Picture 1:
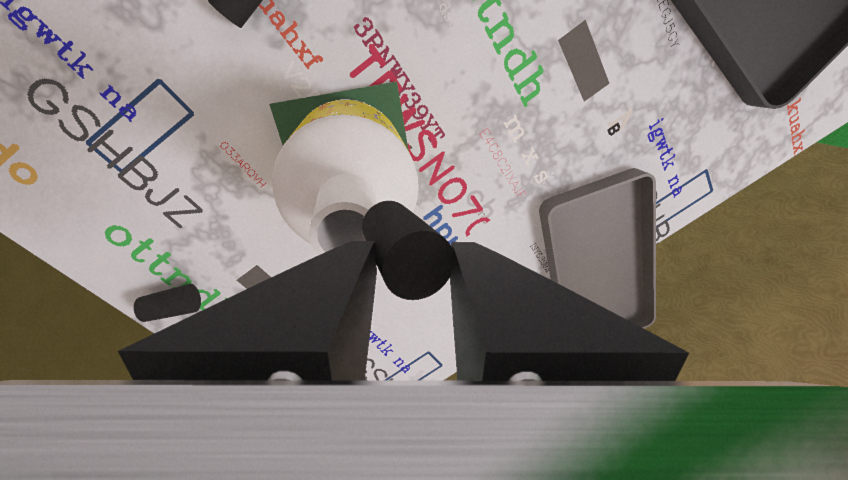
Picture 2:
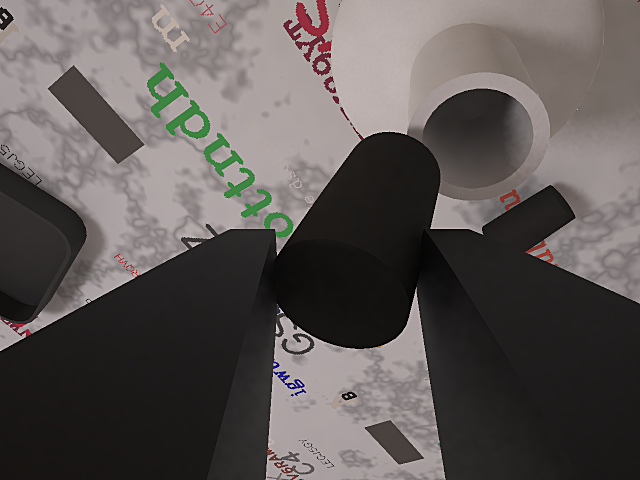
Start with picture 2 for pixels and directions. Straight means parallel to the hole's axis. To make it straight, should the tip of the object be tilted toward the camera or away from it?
The tip should be tilted 2° away from the camera.
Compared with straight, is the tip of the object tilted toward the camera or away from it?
The tip is tilted 2° toward the camera.
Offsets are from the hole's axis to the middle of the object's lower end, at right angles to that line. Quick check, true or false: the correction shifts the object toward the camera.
True
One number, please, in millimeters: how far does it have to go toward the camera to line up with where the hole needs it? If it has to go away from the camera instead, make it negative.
+3.6 mm
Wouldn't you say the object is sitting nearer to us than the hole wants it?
No
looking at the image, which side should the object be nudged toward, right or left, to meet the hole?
right
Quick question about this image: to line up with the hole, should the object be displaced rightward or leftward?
It should be displaced rightward.
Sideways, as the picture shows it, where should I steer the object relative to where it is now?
Further right
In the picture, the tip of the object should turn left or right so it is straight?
left
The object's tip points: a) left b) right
b
